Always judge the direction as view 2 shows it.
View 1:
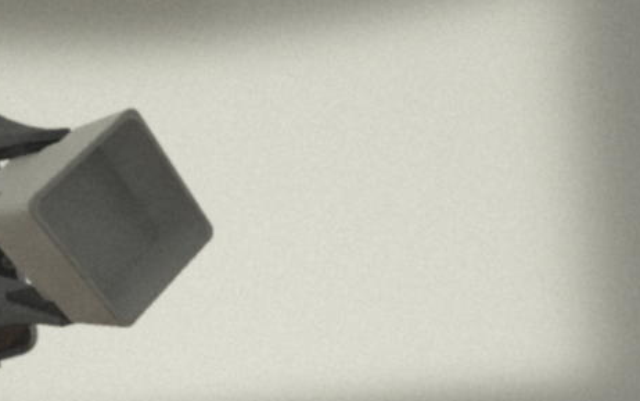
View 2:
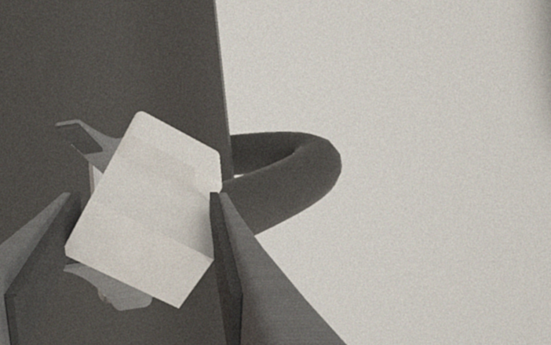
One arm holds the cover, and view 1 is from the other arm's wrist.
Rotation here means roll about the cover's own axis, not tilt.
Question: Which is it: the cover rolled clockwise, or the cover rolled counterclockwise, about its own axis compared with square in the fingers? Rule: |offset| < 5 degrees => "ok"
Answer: Clockwise

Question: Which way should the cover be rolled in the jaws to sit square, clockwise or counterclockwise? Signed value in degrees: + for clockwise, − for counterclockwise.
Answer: -29

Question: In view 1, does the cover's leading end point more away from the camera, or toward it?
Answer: Toward
